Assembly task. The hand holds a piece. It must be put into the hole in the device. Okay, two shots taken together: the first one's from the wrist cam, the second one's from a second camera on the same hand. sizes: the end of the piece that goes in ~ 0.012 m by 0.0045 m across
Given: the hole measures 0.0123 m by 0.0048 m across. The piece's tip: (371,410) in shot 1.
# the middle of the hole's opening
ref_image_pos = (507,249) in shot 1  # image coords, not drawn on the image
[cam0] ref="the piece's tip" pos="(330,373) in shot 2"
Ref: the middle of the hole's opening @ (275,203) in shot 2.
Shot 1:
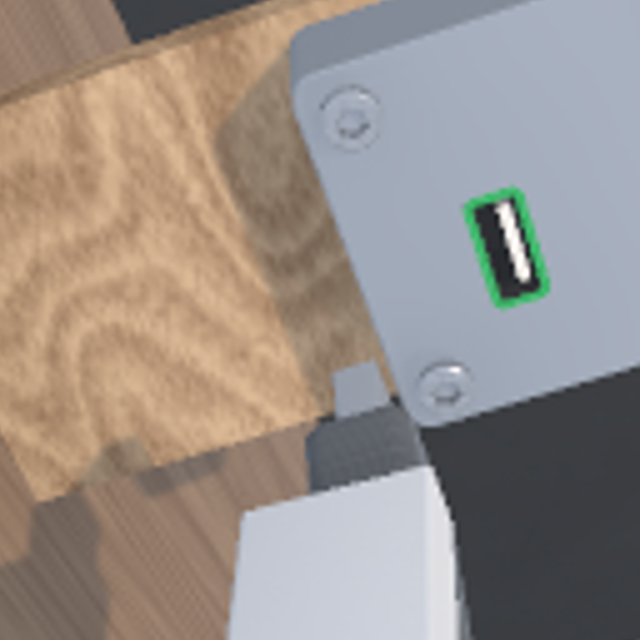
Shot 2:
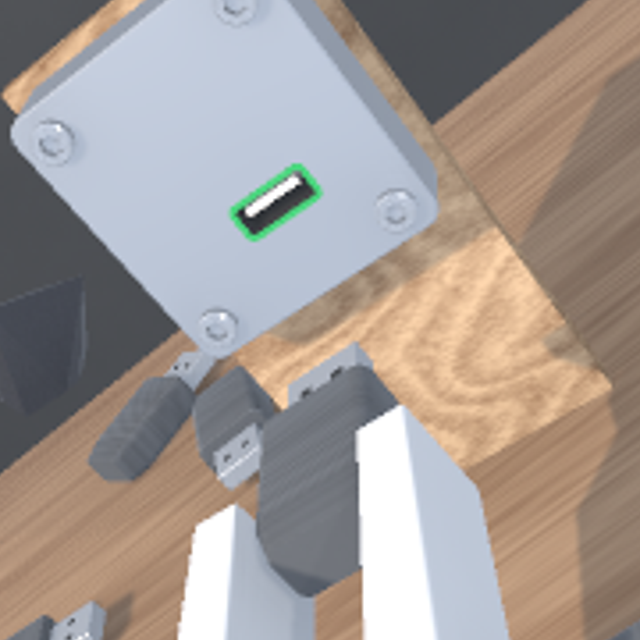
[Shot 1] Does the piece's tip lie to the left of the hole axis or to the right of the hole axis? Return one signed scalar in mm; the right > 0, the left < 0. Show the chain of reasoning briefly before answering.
Tip at (371,410), hole at (507,249)
Gap along the axis ≈ 25.3 mm
Pushed straight in, it lands at (357,288)
Its miss has a component of 154.1 px to the left
Scale that way ≈ 9.09 px/mm
Offset = 154.1 / 9.09 = 17.0 mm
So: -17.0

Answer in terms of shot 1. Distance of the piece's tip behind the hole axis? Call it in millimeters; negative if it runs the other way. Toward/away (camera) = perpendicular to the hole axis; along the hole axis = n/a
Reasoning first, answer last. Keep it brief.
Shot 1: tip at (371,410), hole at (507,249)
Shot 2: tip at (330,373), hole at (275,203)
Let g be the gap along the axis, d the offset away from shot 1's camera, and s the offset to the right in shot 1
s ≈ -17.0 mm
In shot 1 it looks 12.1 mm out along the axis: 0.48 g + 0.87 d + 0.07 s = 12.1
In shot 2 it looks 21.9 mm out along the axis: 0.43 g - 0.57 d - 0.7 s = 21.9
Solving: g = 25.1 mm, d = 1.4 mm
So: 1.4
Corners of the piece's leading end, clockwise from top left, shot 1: (331,370), (374,357), (410,449), (368,461)
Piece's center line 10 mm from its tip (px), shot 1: (378,470)
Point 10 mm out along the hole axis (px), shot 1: (518,293)
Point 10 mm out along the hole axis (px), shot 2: (270,232)
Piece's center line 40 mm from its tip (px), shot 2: (333,545)
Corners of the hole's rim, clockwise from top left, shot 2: (234,213), (297,168), (317,193), (253,236)
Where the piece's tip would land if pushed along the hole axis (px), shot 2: (336,287)
